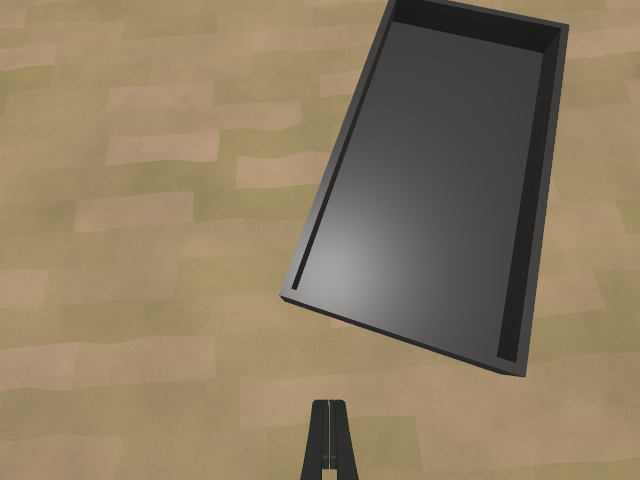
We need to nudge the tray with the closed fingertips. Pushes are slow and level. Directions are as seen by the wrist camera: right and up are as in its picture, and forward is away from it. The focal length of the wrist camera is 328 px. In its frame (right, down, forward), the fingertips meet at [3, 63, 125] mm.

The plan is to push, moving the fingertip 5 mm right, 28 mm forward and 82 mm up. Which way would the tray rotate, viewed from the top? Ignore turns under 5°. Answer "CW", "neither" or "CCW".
CW

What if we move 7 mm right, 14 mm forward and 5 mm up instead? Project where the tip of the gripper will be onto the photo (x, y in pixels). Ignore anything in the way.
[344, 376]

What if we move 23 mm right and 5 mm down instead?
[390, 417]
